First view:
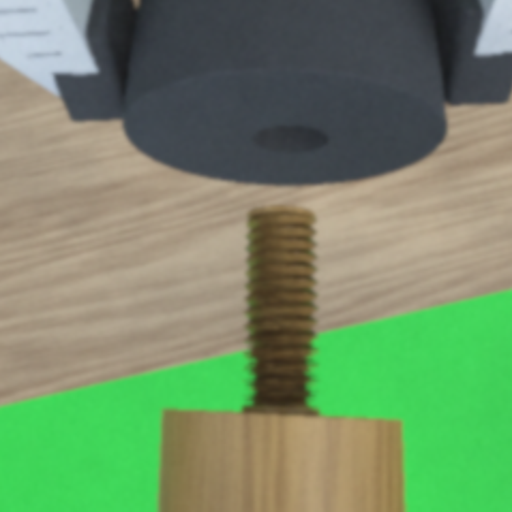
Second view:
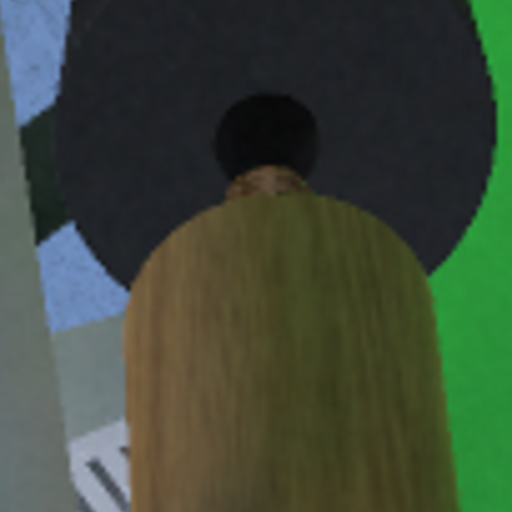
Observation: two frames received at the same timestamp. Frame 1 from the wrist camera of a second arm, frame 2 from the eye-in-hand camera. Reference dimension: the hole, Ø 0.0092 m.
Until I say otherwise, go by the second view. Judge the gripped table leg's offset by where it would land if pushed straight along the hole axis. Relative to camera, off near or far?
Far
